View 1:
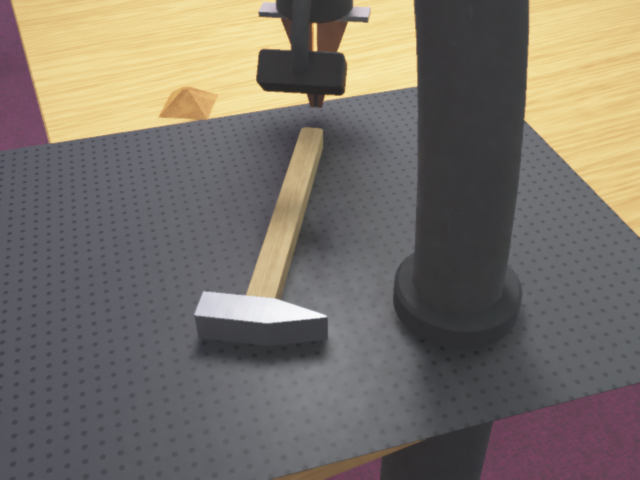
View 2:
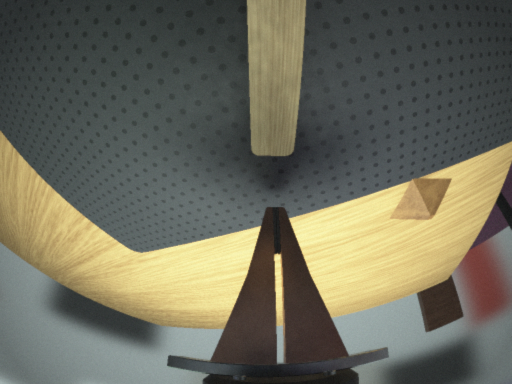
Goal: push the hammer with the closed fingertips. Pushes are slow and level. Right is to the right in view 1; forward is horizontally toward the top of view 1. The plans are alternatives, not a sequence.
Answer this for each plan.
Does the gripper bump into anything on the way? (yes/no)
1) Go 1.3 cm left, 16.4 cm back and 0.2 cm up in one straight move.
yes
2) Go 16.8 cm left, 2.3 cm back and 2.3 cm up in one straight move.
no
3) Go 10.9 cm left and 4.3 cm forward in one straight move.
no
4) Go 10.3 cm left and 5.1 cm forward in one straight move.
no
